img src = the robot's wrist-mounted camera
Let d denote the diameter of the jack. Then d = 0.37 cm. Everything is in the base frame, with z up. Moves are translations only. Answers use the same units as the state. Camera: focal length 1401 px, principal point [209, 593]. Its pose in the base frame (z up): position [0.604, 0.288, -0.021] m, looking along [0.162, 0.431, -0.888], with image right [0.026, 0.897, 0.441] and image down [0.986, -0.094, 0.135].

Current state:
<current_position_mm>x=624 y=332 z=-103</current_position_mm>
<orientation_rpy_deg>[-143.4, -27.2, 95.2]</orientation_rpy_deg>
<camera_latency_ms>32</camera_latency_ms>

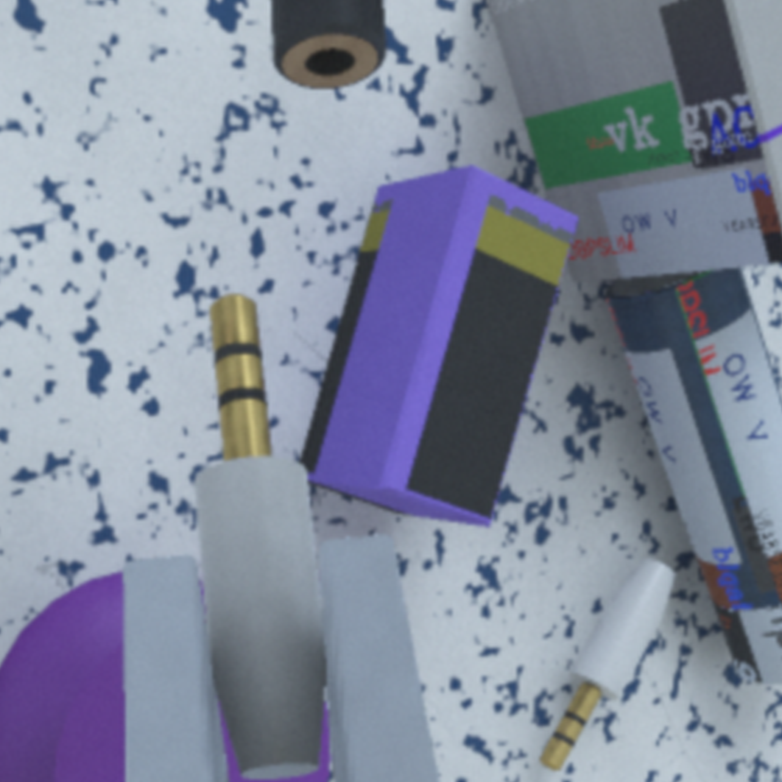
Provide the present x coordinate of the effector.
624
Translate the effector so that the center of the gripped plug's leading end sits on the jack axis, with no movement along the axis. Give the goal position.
x=623 y=337 z=-97
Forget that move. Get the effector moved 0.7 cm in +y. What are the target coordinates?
x=624 y=339 z=-103
